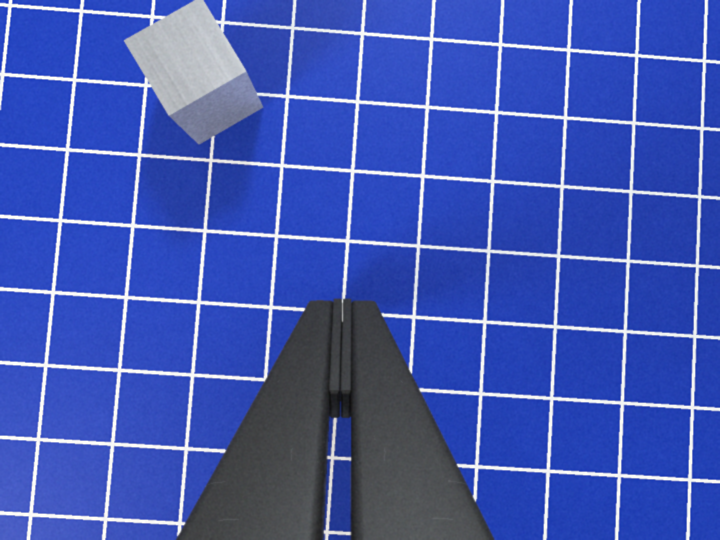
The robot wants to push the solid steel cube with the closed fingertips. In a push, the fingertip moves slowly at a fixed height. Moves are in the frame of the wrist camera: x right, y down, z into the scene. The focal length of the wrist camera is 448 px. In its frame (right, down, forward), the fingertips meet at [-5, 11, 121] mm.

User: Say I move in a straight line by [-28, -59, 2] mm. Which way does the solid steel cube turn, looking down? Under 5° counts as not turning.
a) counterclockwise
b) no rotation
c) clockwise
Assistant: a
